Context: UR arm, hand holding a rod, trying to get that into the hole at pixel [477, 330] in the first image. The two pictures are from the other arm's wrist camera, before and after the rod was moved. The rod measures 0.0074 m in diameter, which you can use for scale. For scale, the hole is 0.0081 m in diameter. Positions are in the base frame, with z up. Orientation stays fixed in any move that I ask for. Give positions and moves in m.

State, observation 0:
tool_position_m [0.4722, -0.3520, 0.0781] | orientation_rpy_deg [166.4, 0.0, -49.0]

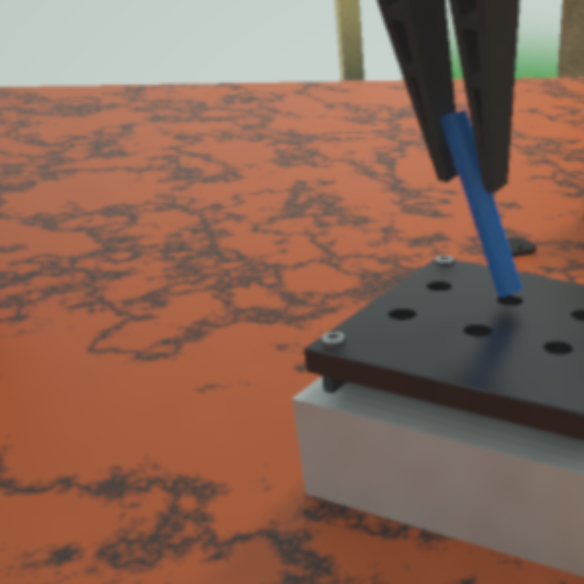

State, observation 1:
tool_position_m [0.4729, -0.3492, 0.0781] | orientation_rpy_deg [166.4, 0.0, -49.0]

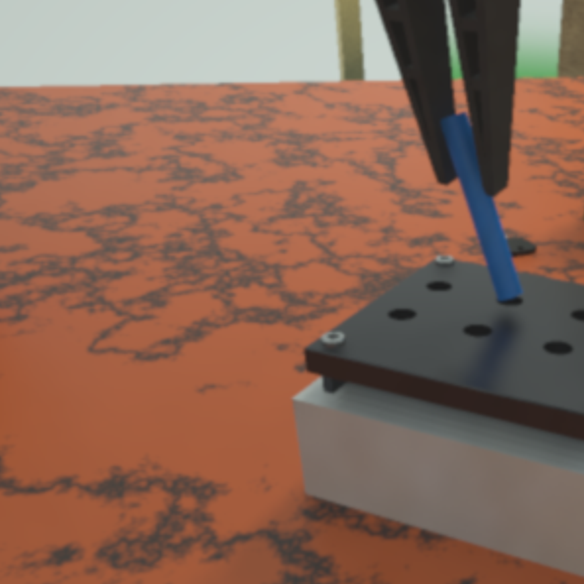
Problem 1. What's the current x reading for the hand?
0.4729 m

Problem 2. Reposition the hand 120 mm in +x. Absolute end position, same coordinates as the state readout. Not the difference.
[0.5929, -0.3492, 0.0781]

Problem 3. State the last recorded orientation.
[166.4, 0.0, -49.0]

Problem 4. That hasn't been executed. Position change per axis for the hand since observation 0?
[0.0007, 0.0028, 0.0000]
